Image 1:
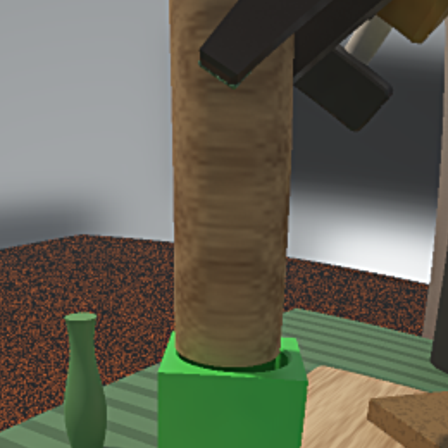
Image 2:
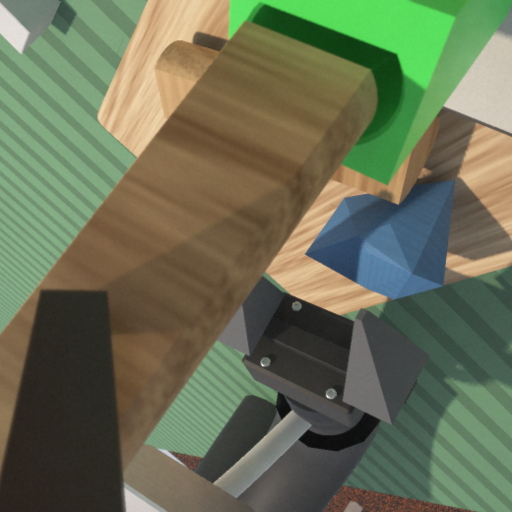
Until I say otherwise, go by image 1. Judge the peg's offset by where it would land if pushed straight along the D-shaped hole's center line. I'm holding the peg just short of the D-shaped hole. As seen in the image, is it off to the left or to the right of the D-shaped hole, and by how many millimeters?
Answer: To the left, 2.2 mm

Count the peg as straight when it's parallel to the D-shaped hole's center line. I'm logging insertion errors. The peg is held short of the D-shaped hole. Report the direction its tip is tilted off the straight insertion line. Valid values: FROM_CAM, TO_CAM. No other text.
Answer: FROM_CAM

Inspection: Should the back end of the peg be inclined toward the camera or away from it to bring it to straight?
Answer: The back end should be inclined 5° away from the camera.

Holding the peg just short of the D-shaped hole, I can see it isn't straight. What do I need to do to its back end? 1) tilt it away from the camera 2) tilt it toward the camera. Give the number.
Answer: 1
